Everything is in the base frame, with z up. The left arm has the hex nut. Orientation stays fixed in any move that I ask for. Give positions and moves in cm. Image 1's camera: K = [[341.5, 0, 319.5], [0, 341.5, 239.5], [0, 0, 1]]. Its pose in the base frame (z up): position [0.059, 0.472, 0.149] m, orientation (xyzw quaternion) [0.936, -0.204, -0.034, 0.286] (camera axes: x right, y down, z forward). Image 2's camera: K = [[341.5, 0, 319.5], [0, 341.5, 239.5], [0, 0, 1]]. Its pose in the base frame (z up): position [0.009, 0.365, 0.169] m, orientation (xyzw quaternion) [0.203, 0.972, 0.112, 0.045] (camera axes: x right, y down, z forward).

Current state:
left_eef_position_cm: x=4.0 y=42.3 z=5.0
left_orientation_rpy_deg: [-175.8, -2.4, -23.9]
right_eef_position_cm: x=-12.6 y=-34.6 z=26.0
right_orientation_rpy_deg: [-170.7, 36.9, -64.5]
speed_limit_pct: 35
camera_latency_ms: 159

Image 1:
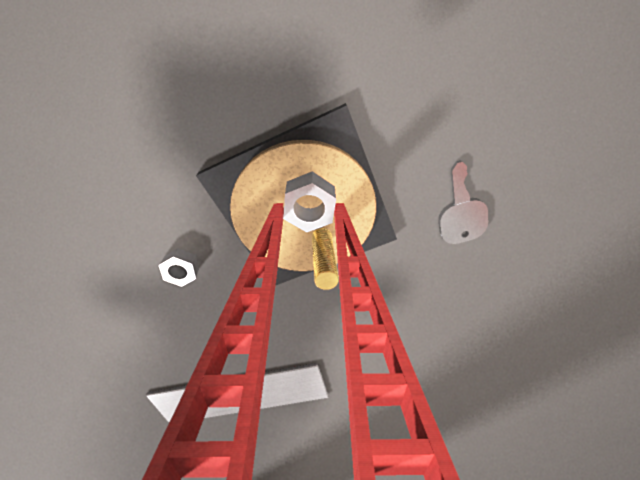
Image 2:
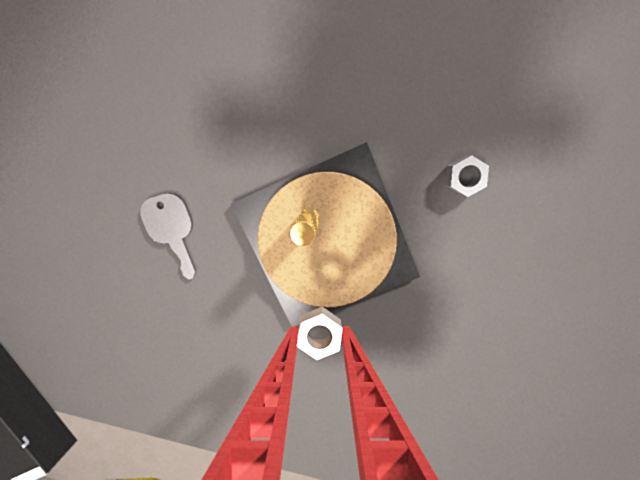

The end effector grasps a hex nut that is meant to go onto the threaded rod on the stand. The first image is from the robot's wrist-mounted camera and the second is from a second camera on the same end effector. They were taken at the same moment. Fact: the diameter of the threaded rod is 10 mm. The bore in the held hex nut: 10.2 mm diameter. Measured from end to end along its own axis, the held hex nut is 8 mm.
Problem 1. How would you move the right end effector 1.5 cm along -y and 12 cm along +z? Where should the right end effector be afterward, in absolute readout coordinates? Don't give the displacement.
x=-12.6 y=-36.1 z=38.0
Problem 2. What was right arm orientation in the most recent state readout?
[-170.7, 36.9, -64.5]
